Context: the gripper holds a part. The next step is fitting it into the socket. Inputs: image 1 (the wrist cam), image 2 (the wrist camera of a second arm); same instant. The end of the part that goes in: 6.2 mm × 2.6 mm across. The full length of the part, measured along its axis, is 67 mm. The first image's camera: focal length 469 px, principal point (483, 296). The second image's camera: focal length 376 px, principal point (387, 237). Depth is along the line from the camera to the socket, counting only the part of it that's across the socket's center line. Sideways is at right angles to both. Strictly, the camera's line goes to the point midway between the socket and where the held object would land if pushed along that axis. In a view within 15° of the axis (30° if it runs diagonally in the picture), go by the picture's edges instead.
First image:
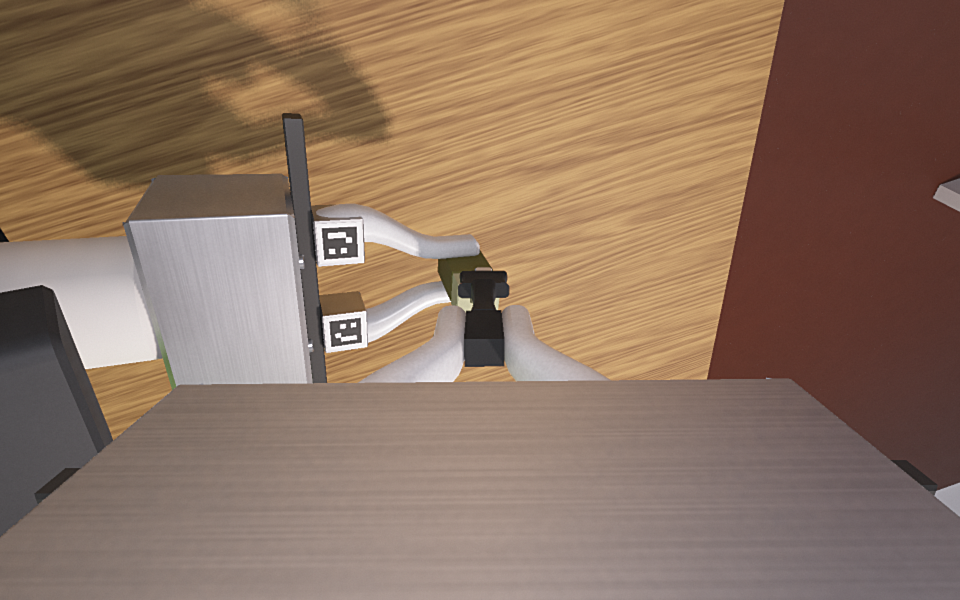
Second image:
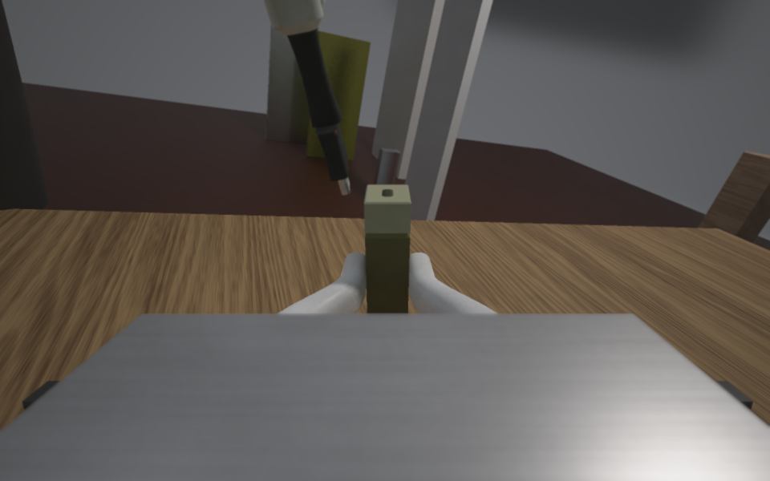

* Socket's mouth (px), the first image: (478, 299)
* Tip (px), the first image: (483, 270)
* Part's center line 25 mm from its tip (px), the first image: (483, 293)
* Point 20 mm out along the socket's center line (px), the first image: (493, 327)
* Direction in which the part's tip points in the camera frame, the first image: [0.00, -0.34, 0.94]
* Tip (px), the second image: (345, 189)
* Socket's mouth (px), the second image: (387, 192)
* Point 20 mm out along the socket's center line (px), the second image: (387, 124)
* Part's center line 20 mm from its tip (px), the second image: (328, 127)
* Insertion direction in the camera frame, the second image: [0.00, 0.90, 0.43]
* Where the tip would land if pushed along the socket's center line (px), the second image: (346, 192)
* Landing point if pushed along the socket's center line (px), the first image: (482, 269)
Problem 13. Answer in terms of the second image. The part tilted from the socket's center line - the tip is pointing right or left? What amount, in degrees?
10 deg right
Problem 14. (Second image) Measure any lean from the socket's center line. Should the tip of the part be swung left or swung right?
It should be swung left.
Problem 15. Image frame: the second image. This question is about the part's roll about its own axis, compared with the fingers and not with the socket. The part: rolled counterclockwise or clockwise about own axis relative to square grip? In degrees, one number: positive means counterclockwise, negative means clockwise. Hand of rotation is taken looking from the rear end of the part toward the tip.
0
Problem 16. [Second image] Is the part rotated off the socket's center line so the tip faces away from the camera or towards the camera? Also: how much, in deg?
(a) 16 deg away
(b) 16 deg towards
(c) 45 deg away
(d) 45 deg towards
a
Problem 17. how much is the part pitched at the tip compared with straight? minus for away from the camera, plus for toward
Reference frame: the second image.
-16°
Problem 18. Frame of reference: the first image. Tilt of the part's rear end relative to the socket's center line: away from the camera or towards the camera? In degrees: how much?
16 deg towards
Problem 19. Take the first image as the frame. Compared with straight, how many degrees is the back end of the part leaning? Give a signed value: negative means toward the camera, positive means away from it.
-16°
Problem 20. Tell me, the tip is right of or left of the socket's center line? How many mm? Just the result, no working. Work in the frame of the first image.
6.8 mm right
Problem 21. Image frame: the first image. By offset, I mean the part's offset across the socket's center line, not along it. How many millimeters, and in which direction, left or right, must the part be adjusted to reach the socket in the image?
6.8 mm, left
